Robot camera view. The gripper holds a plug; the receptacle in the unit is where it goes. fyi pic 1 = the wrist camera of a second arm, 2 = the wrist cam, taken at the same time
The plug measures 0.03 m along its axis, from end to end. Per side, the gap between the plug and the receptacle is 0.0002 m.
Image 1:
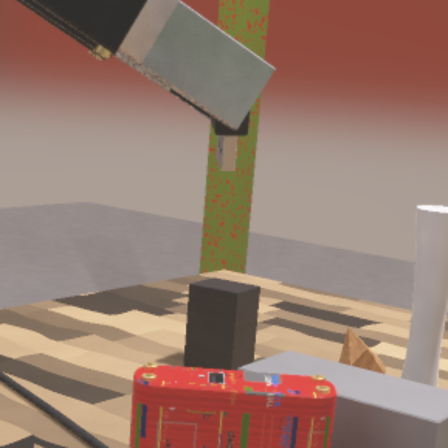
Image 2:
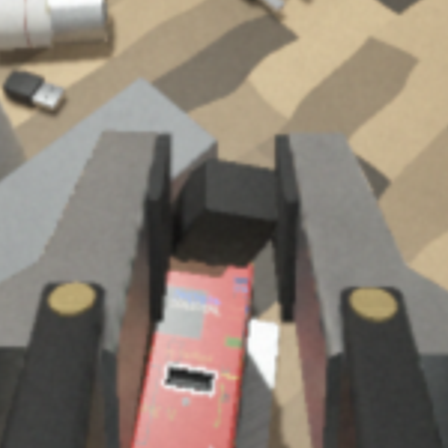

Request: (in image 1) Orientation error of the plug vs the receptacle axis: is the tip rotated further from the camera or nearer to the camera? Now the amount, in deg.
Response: Further, 18°
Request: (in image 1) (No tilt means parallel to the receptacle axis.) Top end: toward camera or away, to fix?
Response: away
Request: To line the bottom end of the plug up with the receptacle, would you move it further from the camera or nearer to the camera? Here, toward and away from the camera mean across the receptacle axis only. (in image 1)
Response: Further
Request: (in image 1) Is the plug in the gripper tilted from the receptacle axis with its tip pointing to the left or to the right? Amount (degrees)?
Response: Left, 1°
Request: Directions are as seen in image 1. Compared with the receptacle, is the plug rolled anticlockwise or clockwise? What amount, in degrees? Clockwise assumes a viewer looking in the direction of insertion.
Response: Anticlockwise, 8°
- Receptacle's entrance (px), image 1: [216, 378]
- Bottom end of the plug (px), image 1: [225, 164]
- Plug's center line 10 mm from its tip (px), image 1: [228, 134]
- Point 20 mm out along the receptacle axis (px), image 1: [221, 321]
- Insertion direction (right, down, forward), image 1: [-0.07, 0.96, 0.29]
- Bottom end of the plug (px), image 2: [190, 262]
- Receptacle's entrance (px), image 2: [189, 379]
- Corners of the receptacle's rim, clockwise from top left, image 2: [167, 364], [215, 372], [212, 393], [164, 385]
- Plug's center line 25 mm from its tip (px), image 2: [232, 201]
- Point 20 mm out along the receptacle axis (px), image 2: [187, 349]
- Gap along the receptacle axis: 73 mm
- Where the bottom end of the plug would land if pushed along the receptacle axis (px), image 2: [197, 393]
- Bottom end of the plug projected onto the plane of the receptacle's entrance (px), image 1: [208, 379]
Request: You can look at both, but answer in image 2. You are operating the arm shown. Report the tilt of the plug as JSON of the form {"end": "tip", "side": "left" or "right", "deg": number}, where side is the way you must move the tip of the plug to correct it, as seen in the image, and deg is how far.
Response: {"end": "tip", "side": "right", "deg": 17}
